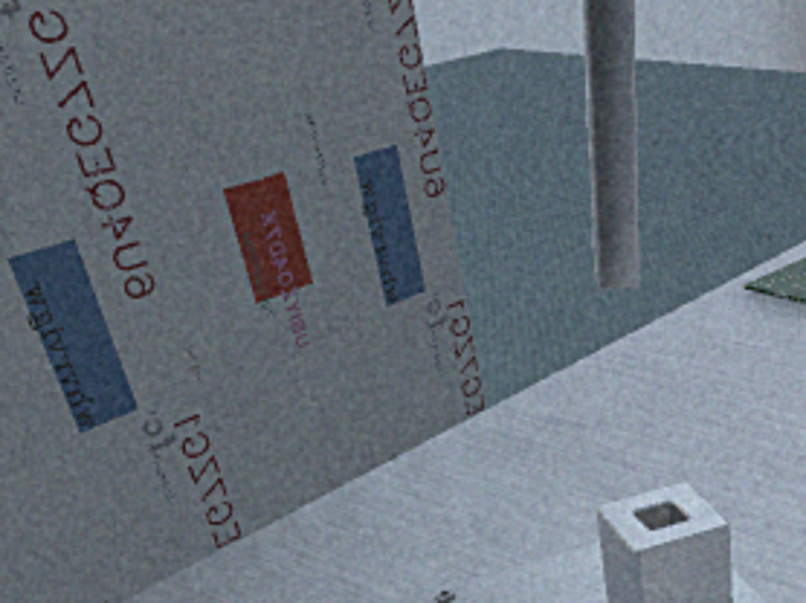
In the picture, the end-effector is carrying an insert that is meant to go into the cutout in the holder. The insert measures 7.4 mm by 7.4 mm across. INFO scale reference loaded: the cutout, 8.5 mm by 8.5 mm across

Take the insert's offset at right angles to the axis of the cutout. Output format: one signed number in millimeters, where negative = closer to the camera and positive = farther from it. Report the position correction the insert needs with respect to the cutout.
-11.9
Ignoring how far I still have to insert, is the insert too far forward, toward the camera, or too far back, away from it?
It's too far back.
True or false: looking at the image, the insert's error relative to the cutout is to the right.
False
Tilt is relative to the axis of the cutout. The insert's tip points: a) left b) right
a
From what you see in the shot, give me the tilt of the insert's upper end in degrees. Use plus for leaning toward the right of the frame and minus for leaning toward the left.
3°
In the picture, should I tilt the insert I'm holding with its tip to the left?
No
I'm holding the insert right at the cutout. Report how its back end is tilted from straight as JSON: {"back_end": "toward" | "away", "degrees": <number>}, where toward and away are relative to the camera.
{"back_end": "toward", "degrees": 8}
